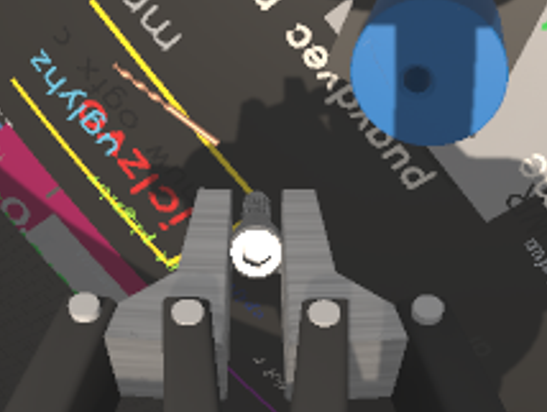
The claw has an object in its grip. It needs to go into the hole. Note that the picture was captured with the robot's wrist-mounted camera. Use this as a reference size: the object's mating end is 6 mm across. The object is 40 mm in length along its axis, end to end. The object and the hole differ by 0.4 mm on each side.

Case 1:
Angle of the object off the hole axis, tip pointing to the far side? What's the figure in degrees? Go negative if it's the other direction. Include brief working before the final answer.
If it were straight, the object would be seen about 38° from end-on
It's seen about 12° from end-on
Its rear end leans 38 - 12 = 26° to the near side, so its tip points to the far side
Answer: +26

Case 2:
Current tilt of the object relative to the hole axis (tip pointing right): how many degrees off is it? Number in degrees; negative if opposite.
-9

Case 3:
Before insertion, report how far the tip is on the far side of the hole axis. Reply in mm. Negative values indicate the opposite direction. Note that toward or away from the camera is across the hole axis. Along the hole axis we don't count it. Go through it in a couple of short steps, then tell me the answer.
Tip at (256, 203), hole at (416, 82)
Gap along the axis ≈ 28.4 mm
Pushed straight in, it lands at (289, 144)
Its miss has a component of 105.2 px to the far side
Scale that way ≈ 3.56 px/mm
Offset = 105.2 / 3.56 = 29.6 mm
Answer: +29.6

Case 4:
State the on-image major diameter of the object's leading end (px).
26 px

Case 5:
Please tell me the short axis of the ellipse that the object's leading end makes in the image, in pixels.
25 px

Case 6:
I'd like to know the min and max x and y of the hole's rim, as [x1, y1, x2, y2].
[402, 69, 430, 95]

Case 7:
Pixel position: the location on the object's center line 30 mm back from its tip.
(256, 237)

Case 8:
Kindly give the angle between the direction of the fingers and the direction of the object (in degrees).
30°

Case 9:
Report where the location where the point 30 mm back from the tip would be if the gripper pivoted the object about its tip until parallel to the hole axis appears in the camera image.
(208, 287)

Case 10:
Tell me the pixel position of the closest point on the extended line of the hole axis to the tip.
(405, 136)

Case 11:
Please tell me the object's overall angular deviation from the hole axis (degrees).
28°

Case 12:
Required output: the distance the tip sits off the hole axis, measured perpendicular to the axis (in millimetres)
37.9 mm
